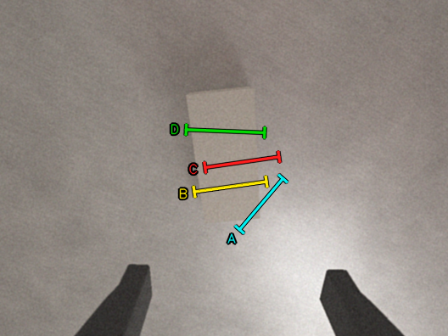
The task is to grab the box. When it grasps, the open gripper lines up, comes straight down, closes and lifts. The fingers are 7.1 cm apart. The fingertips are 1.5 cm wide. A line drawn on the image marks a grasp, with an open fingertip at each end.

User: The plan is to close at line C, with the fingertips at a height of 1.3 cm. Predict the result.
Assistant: A finger hits the box on the way in.
